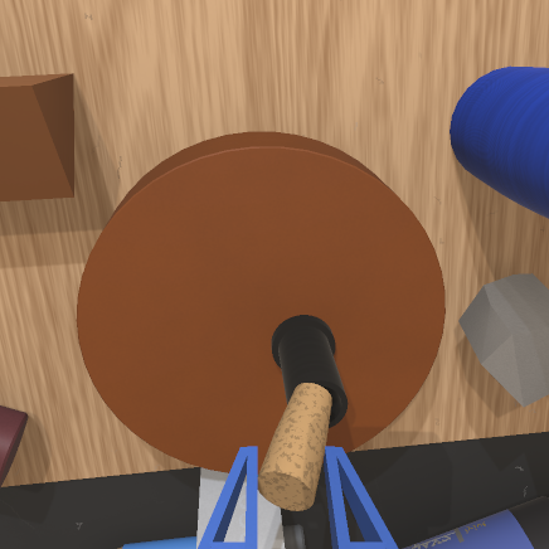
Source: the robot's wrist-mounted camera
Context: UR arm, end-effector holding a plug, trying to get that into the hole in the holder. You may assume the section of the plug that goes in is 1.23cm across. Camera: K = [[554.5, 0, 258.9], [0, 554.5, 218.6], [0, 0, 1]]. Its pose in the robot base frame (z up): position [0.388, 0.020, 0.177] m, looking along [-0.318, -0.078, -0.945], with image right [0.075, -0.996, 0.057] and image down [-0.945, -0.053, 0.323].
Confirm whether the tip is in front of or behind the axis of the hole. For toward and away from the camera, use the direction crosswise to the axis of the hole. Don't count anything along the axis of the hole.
In front

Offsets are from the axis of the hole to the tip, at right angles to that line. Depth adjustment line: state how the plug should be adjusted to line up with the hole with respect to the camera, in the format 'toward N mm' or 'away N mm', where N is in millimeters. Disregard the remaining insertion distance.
away 5.0 mm

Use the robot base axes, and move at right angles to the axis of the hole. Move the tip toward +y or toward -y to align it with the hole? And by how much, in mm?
2.1 mm -y

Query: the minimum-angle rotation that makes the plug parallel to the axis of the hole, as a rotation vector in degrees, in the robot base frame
[20, 15, 0]

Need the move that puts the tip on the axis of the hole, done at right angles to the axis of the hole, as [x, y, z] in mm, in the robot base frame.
[-4.5, -2.1, 0.0]

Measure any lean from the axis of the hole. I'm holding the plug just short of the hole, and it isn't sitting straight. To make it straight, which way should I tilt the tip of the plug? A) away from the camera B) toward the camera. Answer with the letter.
A

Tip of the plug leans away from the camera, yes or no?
No

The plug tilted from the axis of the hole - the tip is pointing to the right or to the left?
Right

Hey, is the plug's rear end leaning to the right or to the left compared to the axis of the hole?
Left

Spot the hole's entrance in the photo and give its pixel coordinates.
(317,406)

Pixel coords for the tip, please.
(313,396)

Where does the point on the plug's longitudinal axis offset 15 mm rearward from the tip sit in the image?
(298,445)

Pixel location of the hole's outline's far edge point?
(322,425)

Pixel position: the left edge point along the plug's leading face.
(294,395)

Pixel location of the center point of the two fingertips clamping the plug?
(290,454)

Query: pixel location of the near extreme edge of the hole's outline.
(313,386)

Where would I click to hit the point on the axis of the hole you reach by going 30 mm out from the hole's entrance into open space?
(340,497)

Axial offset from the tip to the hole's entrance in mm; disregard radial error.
2.2 mm

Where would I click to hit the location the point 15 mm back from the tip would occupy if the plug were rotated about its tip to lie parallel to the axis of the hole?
(322,437)

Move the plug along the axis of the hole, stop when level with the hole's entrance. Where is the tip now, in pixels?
(311,391)
